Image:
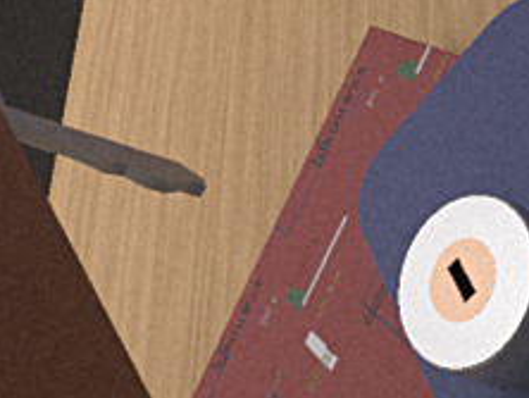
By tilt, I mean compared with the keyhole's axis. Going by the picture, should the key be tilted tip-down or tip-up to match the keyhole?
tip-down
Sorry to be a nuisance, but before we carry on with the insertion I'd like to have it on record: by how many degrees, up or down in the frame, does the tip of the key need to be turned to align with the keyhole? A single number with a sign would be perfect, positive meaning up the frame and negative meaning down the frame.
-2.4°
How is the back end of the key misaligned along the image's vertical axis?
Tilted down
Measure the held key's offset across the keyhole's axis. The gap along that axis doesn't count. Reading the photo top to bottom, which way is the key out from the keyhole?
Toward the bottom
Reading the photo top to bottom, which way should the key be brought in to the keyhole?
Toward the top
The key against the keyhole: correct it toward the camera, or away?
away
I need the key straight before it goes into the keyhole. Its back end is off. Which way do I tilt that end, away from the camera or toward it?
Away from the camera.
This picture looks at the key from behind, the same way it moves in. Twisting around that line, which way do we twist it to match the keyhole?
Clockwise.
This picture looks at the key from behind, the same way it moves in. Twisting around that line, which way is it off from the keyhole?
Counterclockwise.
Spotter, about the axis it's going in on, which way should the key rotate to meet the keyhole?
Clockwise
